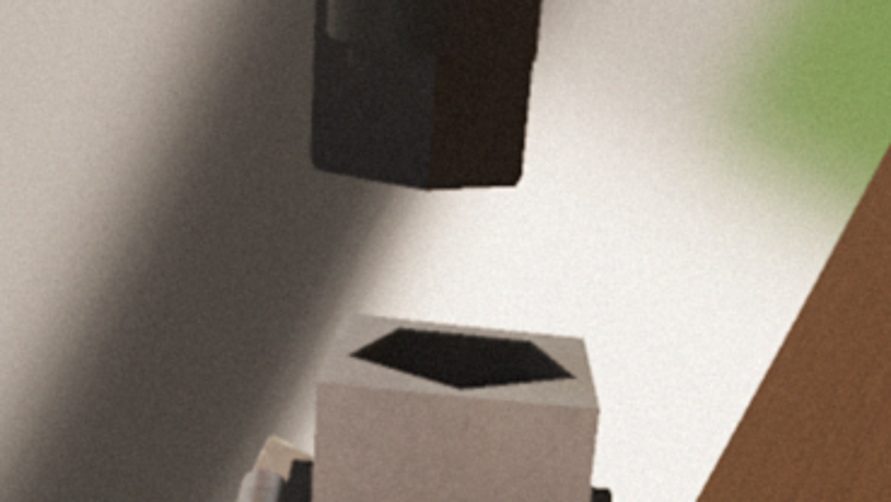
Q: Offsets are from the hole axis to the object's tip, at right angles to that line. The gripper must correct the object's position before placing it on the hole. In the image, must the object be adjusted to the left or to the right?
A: To the right

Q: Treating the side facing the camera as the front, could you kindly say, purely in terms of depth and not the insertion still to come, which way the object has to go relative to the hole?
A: Toward the front

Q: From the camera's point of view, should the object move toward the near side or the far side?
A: Toward the near side.

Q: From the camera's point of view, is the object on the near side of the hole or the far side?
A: The far side.
